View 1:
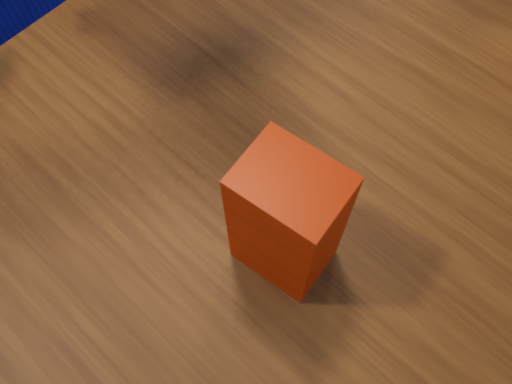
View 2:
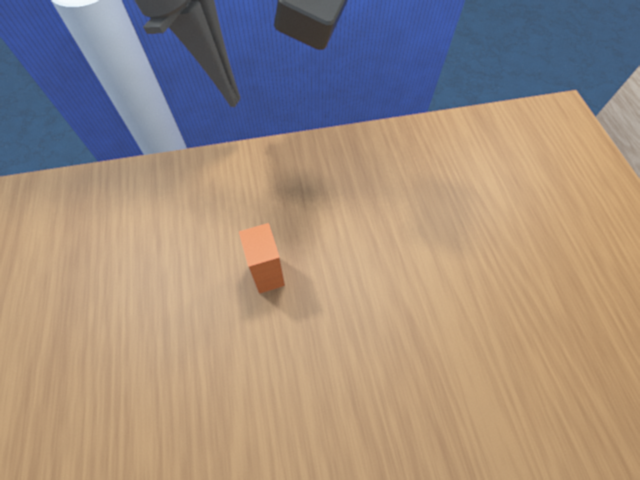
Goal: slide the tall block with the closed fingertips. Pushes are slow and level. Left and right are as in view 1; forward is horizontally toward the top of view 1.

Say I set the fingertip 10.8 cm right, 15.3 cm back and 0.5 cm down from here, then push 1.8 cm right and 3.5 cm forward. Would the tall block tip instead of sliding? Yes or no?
Yes
